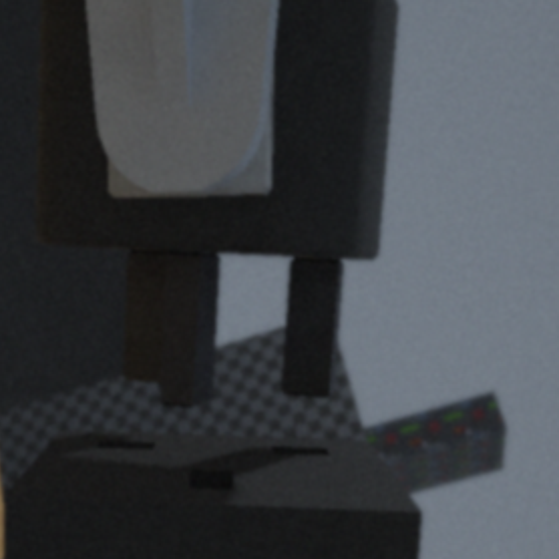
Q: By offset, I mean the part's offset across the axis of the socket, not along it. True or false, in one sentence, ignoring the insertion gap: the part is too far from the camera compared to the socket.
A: True, it is too far from the camera.
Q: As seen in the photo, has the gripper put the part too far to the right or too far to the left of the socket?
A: It has put it too far to the left.
